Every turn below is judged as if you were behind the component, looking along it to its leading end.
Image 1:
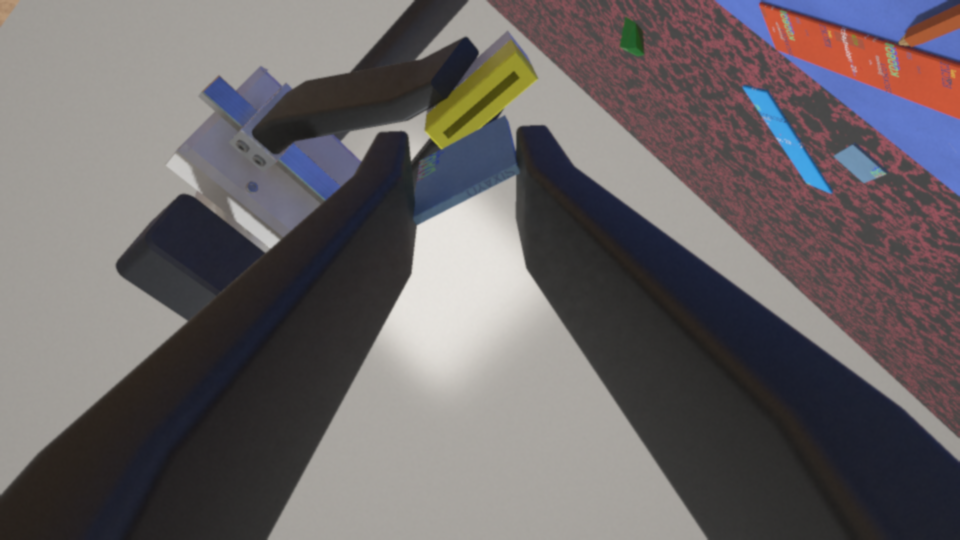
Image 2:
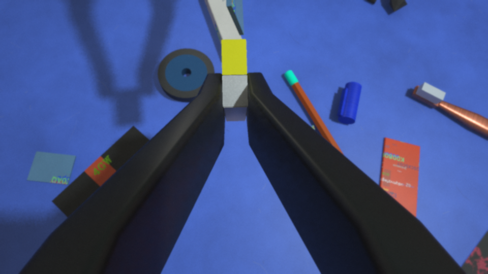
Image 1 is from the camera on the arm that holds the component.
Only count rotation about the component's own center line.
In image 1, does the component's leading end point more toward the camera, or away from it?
Away

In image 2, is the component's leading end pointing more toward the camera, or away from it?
Toward

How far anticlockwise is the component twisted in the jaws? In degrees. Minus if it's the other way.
27
